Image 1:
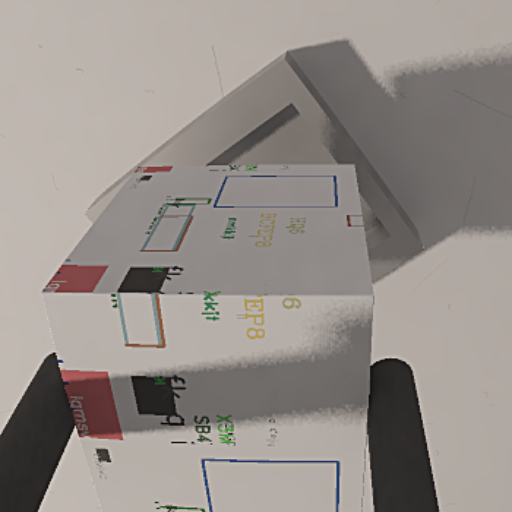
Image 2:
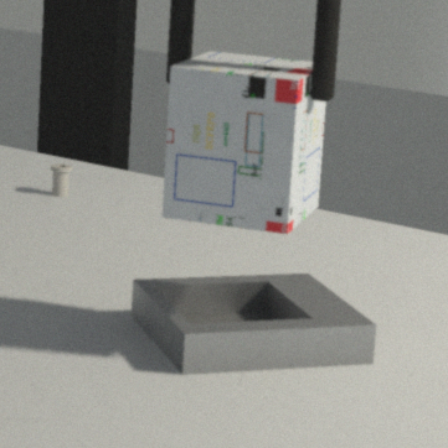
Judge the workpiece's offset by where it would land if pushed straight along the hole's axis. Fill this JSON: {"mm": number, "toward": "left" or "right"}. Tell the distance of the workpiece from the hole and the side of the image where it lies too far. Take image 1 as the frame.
{"mm": 4.4, "toward": "left"}
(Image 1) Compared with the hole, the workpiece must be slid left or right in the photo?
Right
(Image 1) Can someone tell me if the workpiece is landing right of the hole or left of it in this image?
It's landing left of it.
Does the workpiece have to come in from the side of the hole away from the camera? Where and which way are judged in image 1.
No
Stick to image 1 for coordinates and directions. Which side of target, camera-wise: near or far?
Near.
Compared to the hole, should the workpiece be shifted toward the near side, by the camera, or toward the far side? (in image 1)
Toward the far side, 3.9 mm.
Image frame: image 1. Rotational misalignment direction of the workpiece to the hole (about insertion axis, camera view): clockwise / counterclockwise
clockwise
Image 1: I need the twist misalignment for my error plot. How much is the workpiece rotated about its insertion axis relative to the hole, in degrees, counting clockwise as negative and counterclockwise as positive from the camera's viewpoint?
-35.6°
